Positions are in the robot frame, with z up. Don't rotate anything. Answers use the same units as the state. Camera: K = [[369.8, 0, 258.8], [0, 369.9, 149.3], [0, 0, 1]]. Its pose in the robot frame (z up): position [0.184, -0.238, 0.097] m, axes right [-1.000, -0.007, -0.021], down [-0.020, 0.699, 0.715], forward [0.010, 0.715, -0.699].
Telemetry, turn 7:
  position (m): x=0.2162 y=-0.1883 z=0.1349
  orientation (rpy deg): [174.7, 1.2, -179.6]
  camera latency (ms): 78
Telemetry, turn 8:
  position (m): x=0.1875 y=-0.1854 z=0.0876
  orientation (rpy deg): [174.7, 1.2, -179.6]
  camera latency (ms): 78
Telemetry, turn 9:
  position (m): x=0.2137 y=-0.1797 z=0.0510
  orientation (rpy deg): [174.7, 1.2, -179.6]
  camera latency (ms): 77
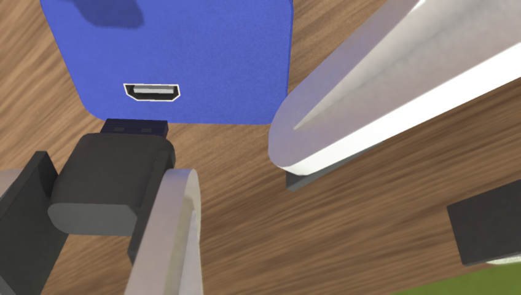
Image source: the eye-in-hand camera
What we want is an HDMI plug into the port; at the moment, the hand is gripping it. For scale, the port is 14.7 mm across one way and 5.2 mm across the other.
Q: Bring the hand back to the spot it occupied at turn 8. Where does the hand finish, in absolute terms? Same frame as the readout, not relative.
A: x=0.1875 y=-0.1854 z=0.0876
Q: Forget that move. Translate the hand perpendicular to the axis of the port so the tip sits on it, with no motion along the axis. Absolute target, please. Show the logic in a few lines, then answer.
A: Now at x=0.2137 y=-0.1797 z=0.0510
Move by x=0.0019 y=0.0045 z=0.0000
x: 0.2137 + 0.0019 = 0.2156
y: -0.1797 + 0.0045 = -0.1752
z: 0.0510 + 0.0000 = 0.0510
=> x=0.2156 y=-0.1752 z=0.0510
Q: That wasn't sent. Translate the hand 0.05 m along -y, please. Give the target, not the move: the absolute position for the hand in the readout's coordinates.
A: x=0.2137 y=-0.2297 z=0.0510
